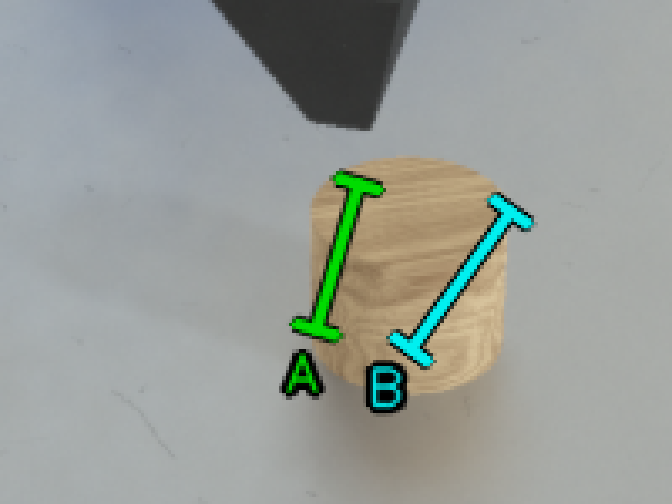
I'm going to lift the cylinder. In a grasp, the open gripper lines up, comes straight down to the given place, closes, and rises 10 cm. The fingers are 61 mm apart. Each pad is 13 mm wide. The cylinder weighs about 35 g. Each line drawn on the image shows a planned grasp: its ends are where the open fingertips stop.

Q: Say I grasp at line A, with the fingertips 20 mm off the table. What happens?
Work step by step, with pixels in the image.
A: Open fingertips: (316, 329) and (358, 184)
Way in: clear.
The fingers overlap it by 16 mm from their tips.
Width at the pads: 43 mm
Once gripped, the pads press on it about 15° from head-on.
Weight: about 35 g
Center of mass: (408, 274), 18 mm horizontally from the middle of where it's gripped
The pads can hold that.
Answer: It's held firmly, and lifts cleanly.
